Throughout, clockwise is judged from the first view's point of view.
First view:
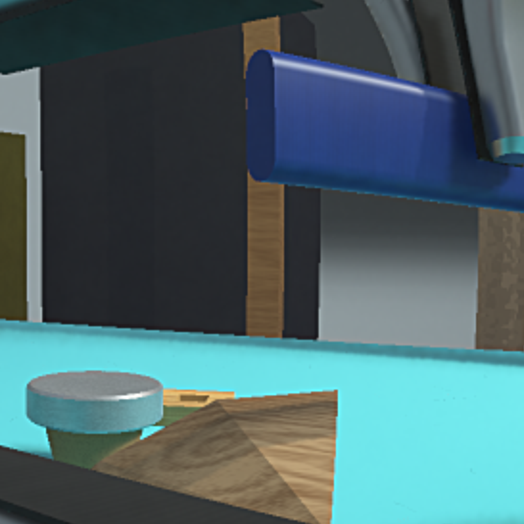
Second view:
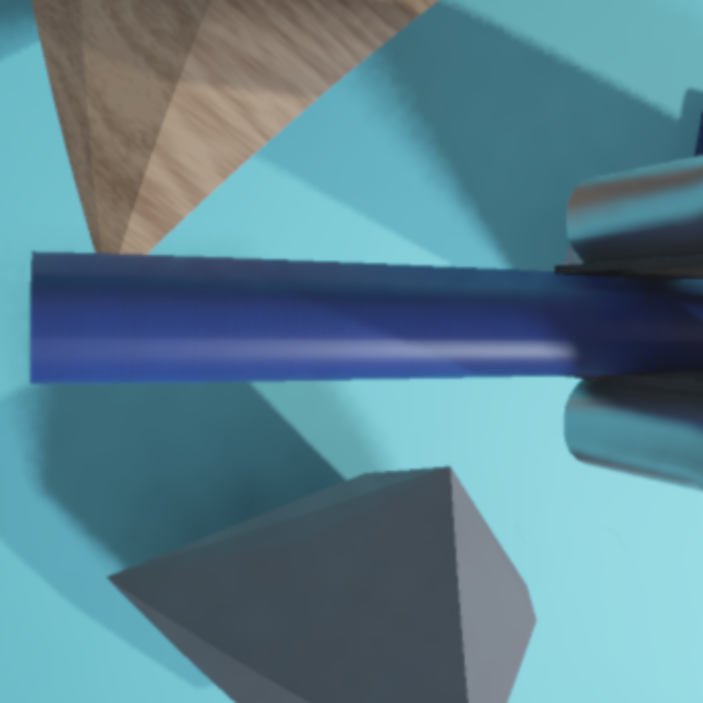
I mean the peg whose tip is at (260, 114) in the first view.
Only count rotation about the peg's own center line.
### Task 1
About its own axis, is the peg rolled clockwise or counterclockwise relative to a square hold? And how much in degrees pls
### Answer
9° clockwise
